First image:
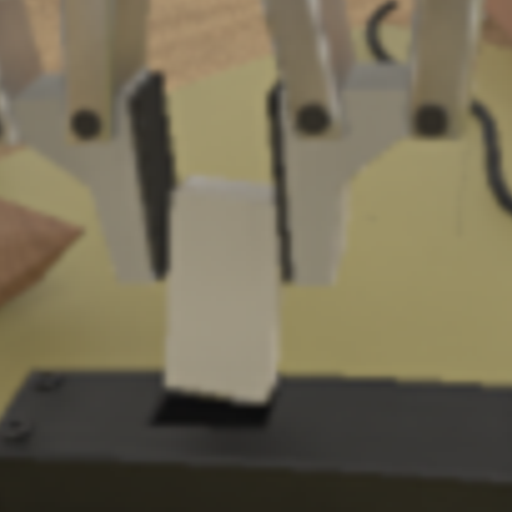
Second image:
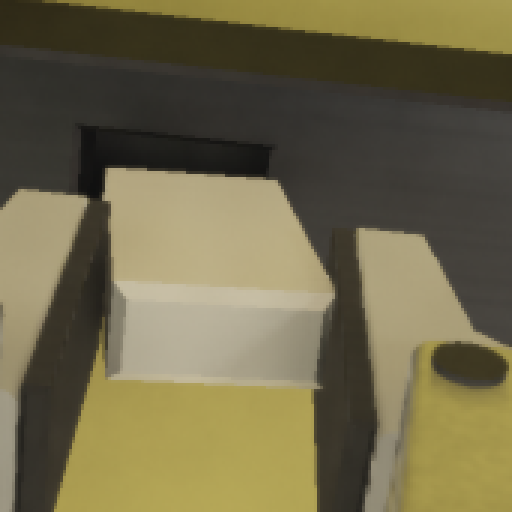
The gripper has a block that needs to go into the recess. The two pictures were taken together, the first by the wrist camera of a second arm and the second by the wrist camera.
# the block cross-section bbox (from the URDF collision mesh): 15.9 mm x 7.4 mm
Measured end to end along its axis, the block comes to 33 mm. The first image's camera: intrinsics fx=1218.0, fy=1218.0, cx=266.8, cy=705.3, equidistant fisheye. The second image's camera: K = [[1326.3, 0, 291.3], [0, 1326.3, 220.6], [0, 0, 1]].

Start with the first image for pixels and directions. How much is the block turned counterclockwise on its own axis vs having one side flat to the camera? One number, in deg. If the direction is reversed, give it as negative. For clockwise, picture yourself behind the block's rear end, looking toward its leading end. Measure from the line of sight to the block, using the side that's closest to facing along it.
-12
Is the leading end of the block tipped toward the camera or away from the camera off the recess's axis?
toward
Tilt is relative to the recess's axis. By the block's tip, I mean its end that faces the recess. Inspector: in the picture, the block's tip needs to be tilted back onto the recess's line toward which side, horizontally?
Right
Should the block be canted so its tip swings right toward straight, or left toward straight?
Right
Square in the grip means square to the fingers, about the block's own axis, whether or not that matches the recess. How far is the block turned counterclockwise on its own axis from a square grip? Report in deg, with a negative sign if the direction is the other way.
0
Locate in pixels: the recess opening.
(211, 408)
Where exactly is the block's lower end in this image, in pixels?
(220, 387)
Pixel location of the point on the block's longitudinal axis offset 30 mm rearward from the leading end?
(232, 205)
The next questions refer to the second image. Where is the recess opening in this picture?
(171, 189)
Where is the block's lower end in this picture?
(188, 208)
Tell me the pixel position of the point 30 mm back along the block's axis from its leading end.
(218, 325)
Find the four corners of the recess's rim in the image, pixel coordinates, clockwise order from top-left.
(80, 131), (270, 152), (260, 244), (74, 224)
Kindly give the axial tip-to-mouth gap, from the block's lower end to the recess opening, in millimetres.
4.0 mm
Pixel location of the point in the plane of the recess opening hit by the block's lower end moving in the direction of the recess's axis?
(190, 192)
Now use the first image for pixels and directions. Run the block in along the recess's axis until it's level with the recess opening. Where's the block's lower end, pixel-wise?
(223, 409)
